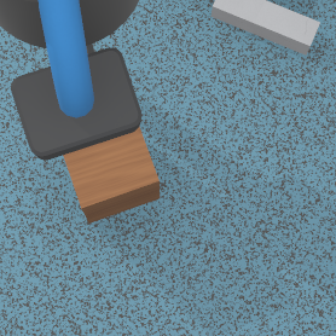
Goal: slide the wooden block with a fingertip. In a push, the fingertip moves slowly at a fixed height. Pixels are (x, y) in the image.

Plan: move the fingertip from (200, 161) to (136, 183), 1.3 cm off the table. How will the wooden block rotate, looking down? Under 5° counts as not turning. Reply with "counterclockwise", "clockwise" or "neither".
clockwise

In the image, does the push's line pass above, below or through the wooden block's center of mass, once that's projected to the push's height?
Below it

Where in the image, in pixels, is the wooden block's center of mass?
(110, 169)

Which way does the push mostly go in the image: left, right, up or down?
left
